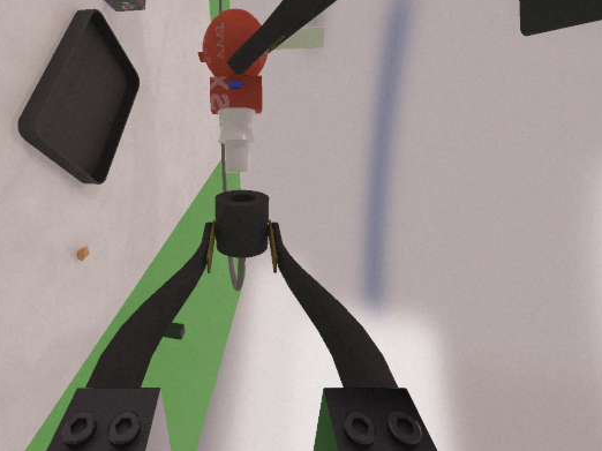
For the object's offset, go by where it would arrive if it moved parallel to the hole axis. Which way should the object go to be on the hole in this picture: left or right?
right
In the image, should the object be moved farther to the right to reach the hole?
Yes
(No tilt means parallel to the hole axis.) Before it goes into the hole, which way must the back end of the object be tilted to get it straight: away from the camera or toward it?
The back end must be tilted 14° toward the camera.
